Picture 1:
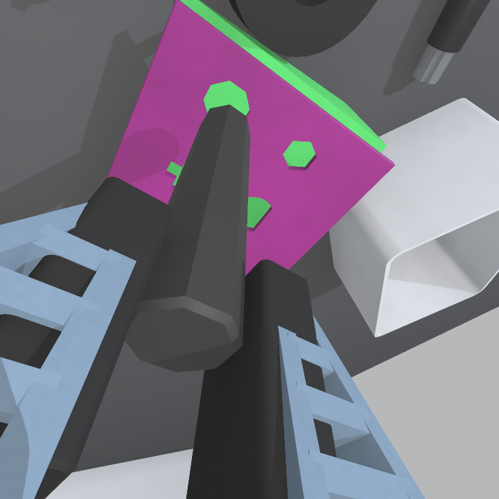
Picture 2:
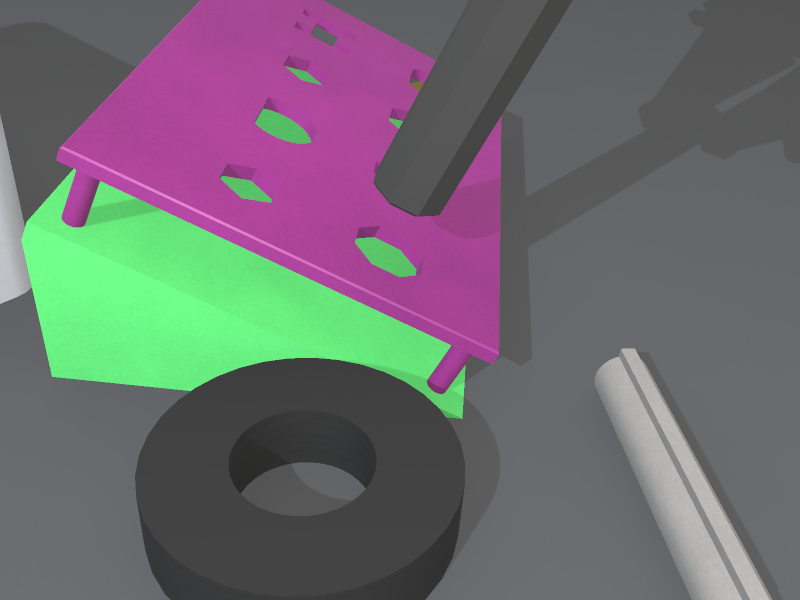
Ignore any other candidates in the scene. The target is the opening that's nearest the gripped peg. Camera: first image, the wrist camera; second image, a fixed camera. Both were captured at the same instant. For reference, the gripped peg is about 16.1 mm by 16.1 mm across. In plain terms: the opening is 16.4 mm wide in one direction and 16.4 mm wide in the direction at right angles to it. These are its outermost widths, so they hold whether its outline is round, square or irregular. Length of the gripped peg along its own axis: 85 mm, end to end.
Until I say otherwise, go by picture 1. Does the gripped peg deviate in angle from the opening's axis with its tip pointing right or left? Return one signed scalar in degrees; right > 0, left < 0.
-0.4

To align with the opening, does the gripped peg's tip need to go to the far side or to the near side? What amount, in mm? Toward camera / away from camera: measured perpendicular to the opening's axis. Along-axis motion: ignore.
near side, 3 mm

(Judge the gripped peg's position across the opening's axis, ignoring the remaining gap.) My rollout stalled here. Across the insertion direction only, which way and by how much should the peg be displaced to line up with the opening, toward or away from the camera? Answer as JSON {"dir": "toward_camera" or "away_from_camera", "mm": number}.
{"dir": "toward_camera", "mm": 3}

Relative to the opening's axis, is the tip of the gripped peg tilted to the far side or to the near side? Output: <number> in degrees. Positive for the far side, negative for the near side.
0.8

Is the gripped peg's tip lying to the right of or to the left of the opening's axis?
right
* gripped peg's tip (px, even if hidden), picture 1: [225, 129]
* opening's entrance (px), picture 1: [226, 106]
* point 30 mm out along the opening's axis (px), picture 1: [217, 137]
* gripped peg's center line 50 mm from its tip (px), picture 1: [209, 207]
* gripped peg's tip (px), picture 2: [406, 194]
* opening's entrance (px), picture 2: [389, 250]
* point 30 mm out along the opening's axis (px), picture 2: [454, 142]
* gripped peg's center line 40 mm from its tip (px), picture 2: [499, 35]
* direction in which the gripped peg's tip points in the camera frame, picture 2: [-0.44, 0.70, 0.56]
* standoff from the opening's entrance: 13 mm
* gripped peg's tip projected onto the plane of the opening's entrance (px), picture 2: [380, 239]
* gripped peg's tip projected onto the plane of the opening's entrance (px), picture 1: [228, 117]

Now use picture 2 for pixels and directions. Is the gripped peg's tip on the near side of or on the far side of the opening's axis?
far side

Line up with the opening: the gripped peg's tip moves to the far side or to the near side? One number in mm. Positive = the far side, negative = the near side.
-2
